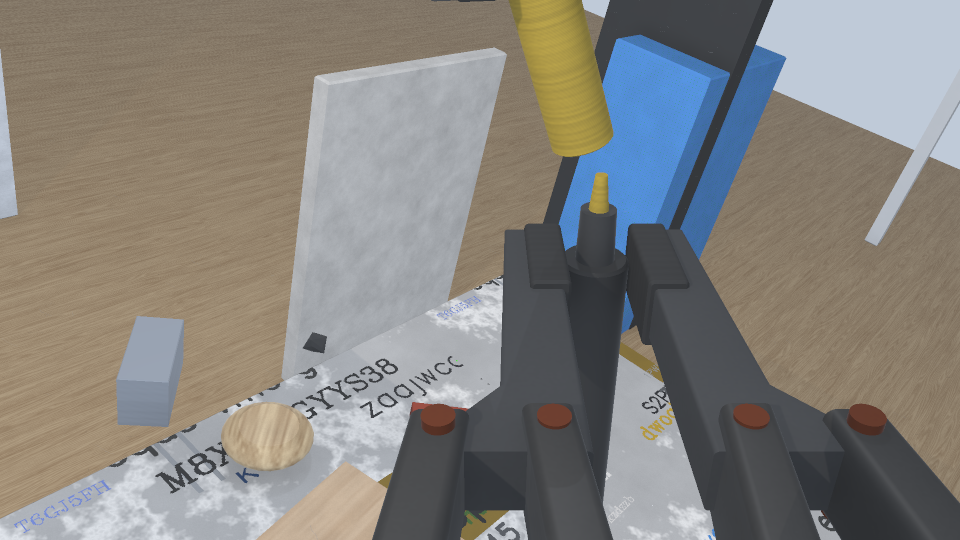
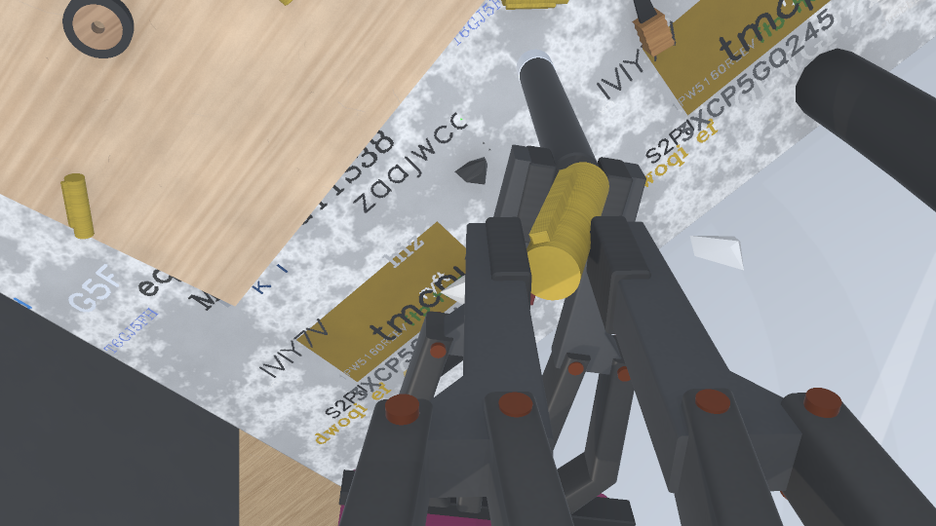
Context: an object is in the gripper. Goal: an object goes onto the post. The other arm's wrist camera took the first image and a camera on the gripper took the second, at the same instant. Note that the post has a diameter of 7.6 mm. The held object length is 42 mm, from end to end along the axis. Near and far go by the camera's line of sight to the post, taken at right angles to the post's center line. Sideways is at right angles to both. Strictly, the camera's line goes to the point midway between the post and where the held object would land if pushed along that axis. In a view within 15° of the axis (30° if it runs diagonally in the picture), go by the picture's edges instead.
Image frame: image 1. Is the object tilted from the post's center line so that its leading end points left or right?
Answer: right
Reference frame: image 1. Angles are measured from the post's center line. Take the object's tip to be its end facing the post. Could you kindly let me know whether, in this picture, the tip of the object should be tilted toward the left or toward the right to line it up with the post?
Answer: The tip should be tilted toward the left.
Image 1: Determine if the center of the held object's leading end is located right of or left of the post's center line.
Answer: left
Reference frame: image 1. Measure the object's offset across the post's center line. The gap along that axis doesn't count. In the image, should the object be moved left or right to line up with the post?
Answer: Right
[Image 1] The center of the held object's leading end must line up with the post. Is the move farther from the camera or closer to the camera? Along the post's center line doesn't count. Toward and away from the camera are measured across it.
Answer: closer
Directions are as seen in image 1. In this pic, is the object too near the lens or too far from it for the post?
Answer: Too far
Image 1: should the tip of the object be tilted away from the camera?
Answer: no
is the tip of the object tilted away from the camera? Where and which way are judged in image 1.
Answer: yes
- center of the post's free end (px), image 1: x=601, y=174
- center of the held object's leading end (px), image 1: x=582, y=141
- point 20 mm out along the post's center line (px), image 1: x=610, y=66
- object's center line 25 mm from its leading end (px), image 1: x=548, y=12
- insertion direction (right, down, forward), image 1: [0.00, 0.86, 0.51]
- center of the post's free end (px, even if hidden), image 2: x=586, y=205
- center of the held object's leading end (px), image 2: x=583, y=185
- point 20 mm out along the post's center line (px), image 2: x=601, y=244
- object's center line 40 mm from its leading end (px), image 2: x=551, y=267
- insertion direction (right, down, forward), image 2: [-0.03, -0.50, 0.87]
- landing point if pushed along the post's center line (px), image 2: x=581, y=178
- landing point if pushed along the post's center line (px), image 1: x=581, y=160
